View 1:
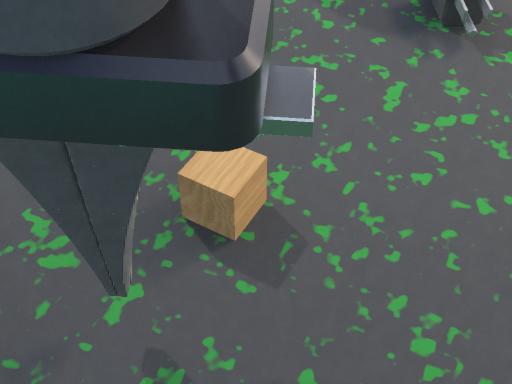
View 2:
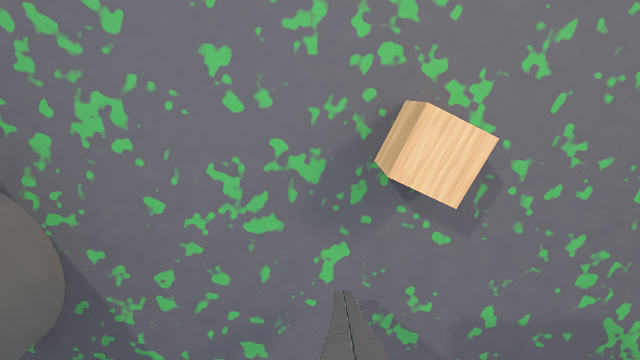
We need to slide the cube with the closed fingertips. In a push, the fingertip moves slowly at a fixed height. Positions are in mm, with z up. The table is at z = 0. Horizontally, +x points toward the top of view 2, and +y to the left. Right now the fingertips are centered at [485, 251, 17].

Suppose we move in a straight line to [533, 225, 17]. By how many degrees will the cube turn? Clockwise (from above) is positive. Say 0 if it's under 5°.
0

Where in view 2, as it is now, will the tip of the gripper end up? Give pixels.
[419, 176]

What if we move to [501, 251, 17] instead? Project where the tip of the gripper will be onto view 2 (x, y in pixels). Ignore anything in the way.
[343, 259]

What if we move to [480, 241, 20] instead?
[369, 314]
